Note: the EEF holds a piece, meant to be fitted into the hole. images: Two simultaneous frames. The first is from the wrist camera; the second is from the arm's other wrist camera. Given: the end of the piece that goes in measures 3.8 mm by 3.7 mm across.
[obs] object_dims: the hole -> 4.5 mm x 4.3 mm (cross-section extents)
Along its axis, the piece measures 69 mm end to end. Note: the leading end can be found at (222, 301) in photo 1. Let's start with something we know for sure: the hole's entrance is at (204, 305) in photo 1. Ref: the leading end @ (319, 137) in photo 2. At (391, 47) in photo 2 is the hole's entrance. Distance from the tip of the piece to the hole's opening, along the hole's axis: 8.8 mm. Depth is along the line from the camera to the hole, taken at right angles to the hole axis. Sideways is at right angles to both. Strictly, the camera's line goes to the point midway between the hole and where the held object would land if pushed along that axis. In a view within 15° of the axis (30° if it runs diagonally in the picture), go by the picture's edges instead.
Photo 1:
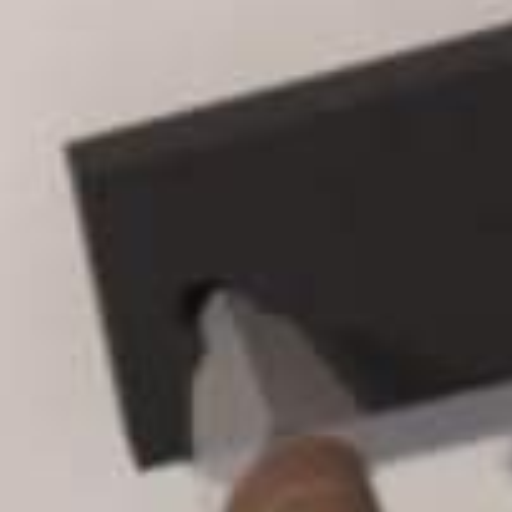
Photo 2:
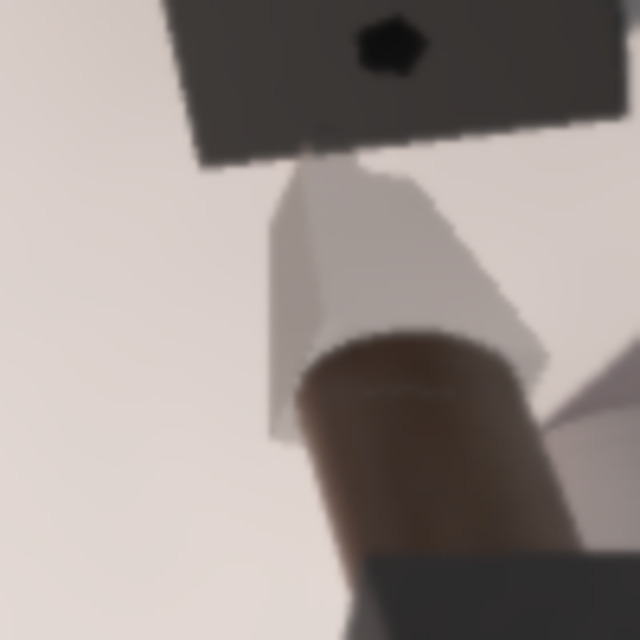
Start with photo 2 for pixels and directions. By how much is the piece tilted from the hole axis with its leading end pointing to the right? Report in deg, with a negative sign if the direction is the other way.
-14
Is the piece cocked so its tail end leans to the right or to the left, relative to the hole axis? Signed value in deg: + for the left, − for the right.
-14
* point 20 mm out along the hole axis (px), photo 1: (255, 405)
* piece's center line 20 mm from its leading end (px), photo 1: (279, 470)
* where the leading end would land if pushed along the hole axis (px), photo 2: (328, 50)
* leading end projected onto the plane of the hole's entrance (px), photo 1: (201, 261)
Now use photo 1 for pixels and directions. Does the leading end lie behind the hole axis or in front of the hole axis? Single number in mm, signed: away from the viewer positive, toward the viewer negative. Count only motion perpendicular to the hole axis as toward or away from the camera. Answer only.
-3.4
